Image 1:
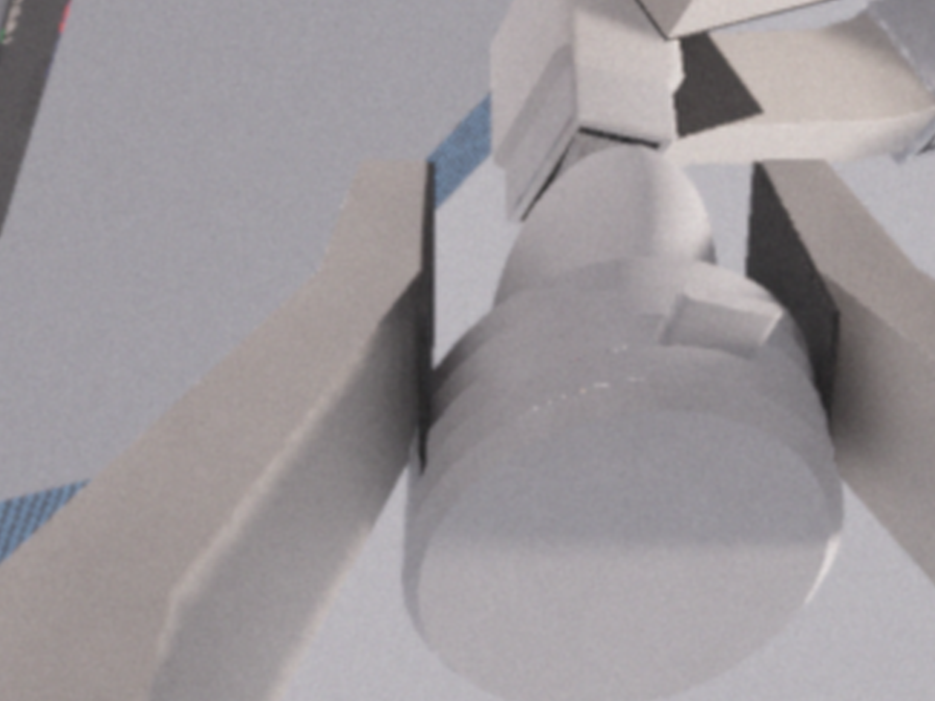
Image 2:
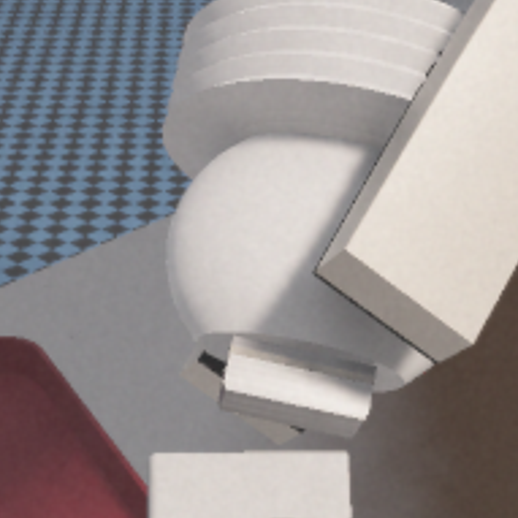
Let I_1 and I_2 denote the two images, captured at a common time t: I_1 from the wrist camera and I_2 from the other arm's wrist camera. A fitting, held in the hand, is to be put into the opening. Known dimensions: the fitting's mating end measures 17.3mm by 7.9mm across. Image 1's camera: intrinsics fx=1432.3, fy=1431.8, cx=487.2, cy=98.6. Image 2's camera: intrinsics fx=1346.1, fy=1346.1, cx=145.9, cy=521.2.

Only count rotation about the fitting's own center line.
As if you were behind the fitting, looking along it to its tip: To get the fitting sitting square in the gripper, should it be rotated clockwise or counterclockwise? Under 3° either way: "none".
counterclockwise
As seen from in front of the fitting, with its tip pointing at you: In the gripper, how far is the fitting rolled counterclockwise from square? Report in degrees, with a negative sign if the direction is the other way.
+17
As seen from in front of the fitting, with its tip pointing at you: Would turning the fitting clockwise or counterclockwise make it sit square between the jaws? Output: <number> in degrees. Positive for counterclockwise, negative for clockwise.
-17
